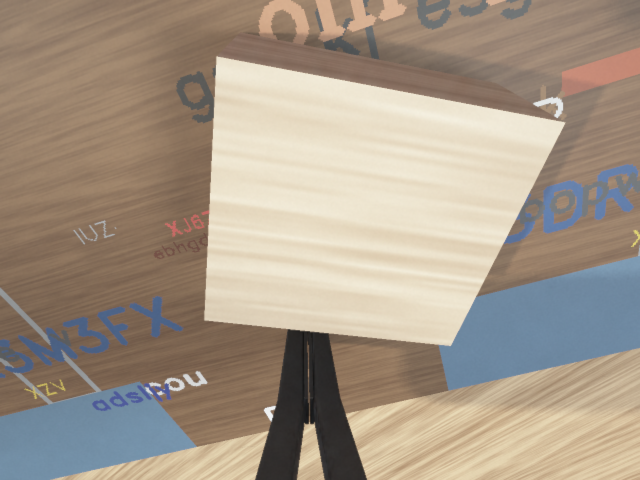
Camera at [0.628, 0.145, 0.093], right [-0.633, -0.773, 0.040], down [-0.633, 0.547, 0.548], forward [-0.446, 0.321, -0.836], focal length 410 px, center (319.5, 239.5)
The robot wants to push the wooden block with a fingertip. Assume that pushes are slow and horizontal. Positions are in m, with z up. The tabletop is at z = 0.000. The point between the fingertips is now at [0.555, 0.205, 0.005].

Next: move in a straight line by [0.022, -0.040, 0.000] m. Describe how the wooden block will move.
It slides, and turns counterclockwise by about 15° (seen from above).
